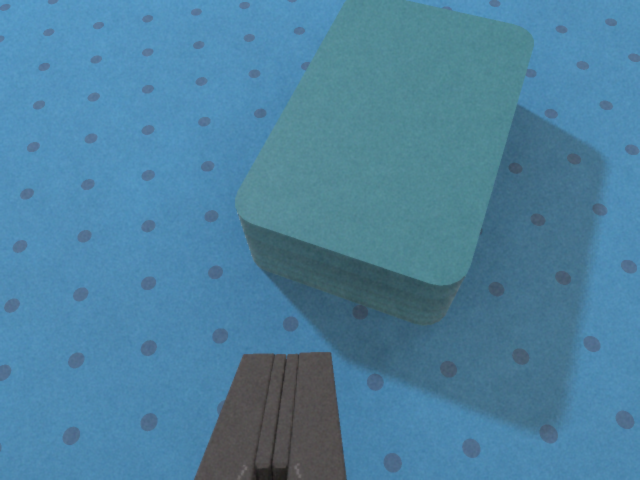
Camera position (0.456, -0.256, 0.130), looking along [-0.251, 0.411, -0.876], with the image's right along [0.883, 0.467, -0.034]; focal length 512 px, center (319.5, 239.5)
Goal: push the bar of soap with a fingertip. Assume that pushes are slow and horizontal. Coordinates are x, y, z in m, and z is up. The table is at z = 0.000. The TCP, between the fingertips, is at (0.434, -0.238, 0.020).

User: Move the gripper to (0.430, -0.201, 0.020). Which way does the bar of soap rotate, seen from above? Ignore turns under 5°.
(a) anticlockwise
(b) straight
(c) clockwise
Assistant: b
